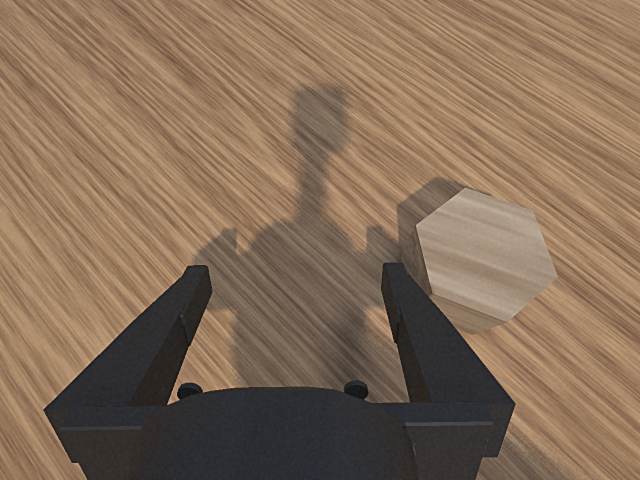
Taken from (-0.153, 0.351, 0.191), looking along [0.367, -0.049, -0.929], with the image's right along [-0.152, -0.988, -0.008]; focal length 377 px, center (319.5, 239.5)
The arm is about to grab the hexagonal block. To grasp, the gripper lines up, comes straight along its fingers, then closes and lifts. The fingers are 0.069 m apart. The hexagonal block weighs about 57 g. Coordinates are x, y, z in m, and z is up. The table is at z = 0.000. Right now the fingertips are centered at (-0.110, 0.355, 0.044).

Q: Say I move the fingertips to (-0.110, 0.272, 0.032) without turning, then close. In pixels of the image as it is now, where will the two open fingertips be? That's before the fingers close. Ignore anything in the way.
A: (406, 259) and (563, 256)

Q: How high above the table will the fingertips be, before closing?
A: 0.032 m

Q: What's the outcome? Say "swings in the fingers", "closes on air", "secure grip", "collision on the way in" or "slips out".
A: secure grip
